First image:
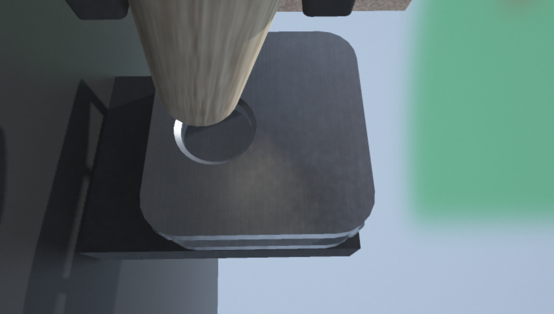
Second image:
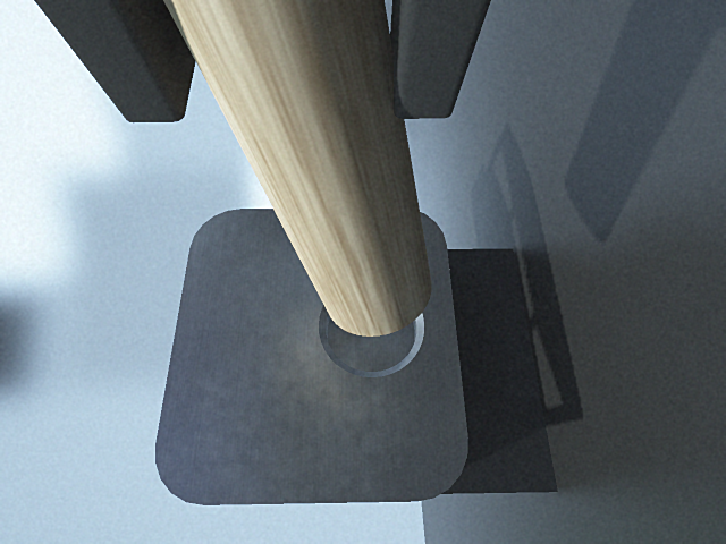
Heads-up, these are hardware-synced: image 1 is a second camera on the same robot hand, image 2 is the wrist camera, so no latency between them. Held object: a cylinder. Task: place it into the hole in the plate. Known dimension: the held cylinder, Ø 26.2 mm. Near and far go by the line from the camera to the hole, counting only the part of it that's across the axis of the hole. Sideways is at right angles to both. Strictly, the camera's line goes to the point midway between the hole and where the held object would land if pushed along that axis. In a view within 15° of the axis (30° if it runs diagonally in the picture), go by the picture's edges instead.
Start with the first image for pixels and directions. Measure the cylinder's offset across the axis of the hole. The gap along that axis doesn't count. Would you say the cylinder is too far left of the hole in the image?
Yes
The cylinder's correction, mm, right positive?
0.8 mm
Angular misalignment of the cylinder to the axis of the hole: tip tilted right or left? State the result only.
Left
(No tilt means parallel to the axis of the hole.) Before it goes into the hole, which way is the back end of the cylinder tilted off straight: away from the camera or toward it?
The back end is tilted 19° toward the camera.
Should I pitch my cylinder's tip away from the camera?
No.
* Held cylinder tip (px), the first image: (199, 86)
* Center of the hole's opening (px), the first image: (215, 126)
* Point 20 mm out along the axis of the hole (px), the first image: (205, 97)
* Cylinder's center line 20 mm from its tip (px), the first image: (200, 60)
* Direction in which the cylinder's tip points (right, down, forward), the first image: [-0.24, 0.14, 0.96]
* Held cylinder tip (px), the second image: (377, 289)
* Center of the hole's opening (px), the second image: (371, 324)
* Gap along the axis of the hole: 26.6 mm
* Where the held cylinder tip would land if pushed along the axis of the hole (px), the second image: (374, 324)
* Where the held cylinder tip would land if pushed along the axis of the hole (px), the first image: (213, 126)
